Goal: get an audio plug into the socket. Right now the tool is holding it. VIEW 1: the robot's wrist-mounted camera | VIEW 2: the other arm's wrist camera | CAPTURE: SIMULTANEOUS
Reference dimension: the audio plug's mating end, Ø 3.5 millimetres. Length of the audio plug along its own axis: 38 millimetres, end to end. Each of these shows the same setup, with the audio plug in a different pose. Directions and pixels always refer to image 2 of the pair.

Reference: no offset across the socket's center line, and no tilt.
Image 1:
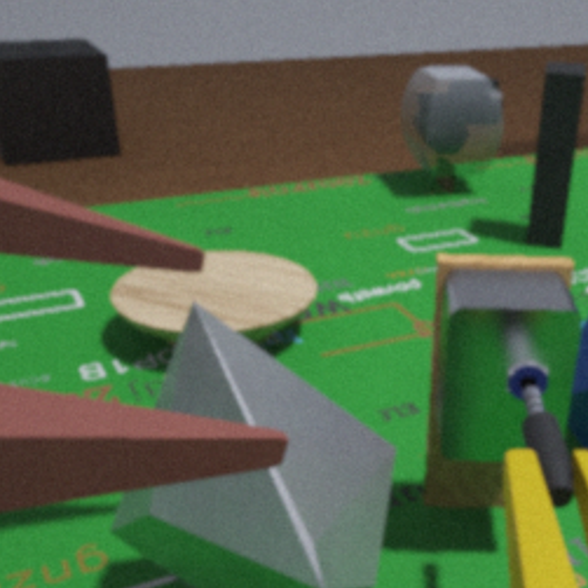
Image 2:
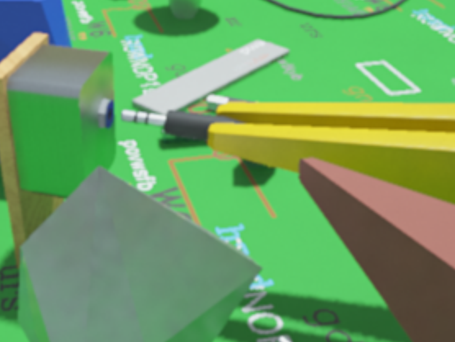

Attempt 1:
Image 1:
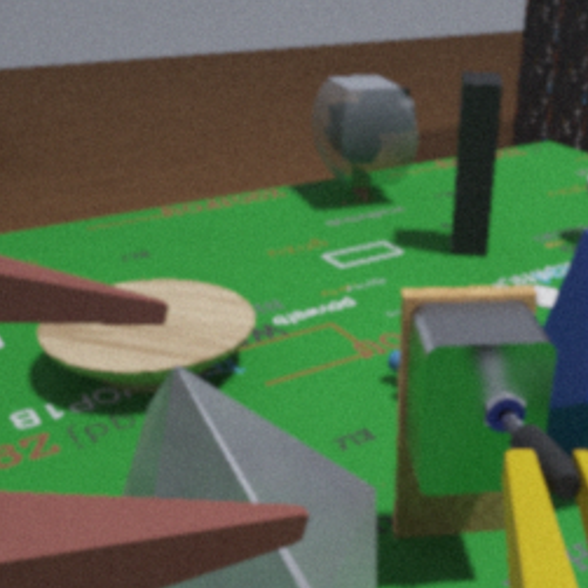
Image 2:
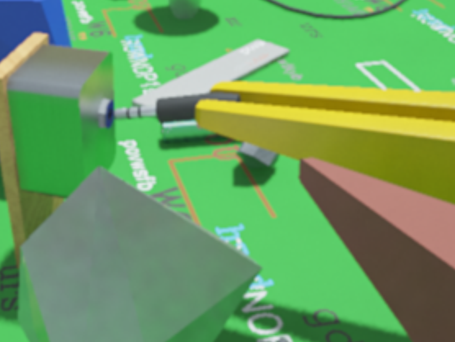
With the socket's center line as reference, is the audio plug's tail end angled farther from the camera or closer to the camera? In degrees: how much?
6° closer
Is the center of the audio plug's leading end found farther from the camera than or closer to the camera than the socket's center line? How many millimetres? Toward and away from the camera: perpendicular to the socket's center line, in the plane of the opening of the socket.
0.0 mm
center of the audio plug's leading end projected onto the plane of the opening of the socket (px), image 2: (110,114)
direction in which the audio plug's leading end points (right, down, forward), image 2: [-0.93, 0.05, 0.37]

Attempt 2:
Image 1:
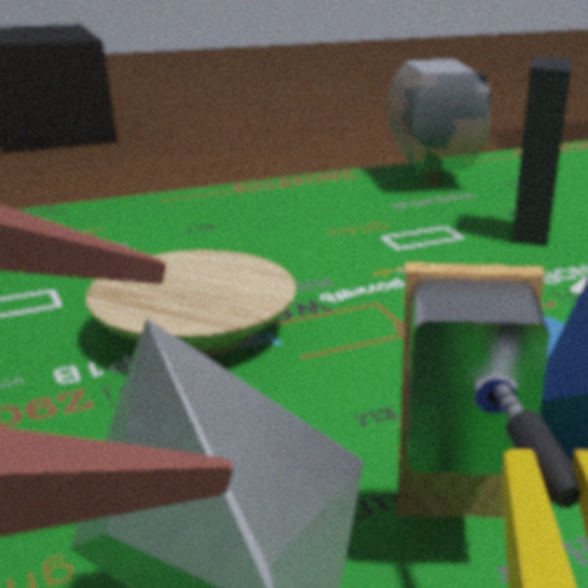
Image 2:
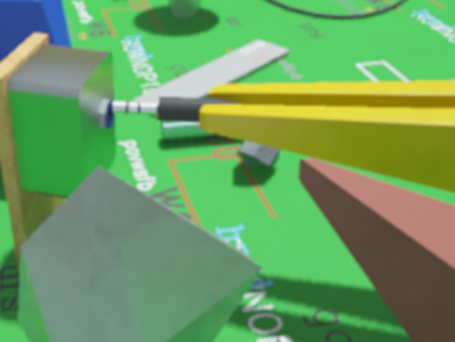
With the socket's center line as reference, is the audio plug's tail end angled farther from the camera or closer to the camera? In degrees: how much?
11° farther
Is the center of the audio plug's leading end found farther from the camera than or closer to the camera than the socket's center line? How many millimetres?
0.2 mm closer
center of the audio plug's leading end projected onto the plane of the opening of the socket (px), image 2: (110,106)
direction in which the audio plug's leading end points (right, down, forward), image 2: [-1.00, -0.05, 0.07]

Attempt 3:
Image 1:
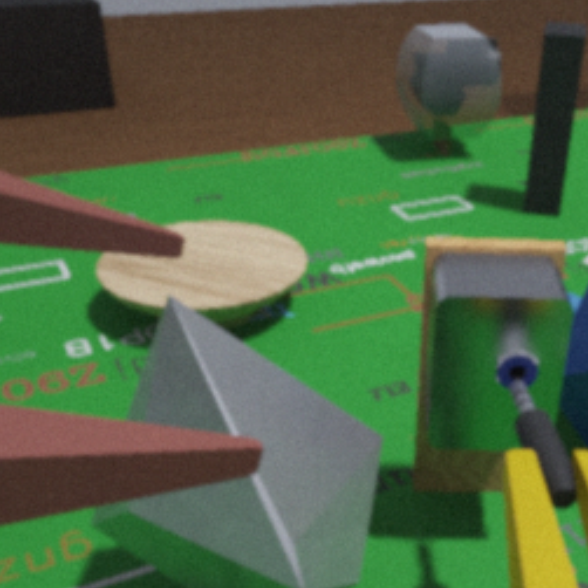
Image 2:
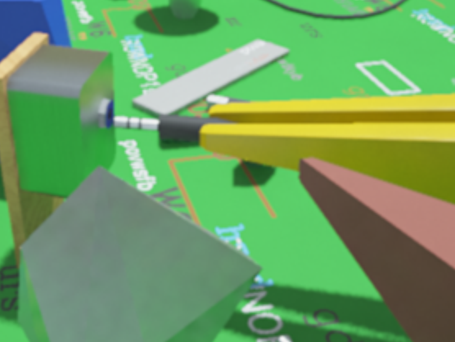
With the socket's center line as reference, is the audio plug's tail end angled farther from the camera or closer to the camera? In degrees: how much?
5° farther
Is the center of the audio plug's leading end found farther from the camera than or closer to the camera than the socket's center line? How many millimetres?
1.3 mm farther
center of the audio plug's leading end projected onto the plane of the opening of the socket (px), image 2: (110,121)
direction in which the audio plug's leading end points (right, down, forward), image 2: [-0.98, -0.10, 0.17]
